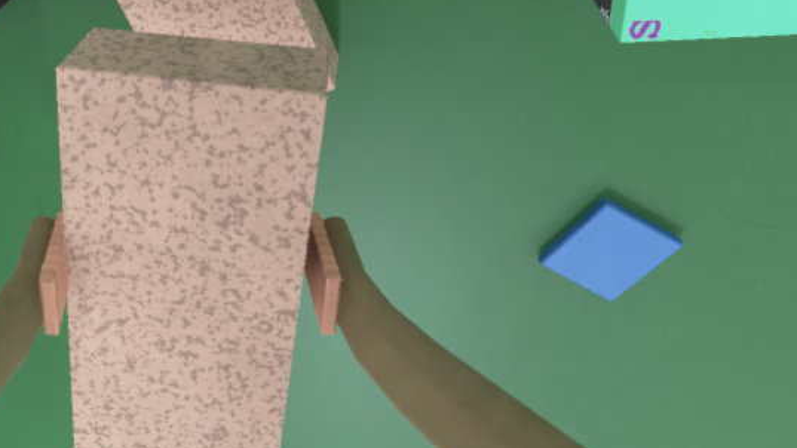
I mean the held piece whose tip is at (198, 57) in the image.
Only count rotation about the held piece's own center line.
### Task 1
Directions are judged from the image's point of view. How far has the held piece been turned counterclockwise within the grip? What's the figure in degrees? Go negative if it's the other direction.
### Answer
-11
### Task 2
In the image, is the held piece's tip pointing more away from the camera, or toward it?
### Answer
Toward
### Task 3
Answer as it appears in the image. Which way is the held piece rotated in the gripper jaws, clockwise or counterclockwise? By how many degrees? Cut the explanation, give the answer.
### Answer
11 degrees clockwise
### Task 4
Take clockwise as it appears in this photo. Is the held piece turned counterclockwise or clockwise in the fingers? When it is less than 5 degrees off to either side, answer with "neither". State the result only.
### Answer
Clockwise
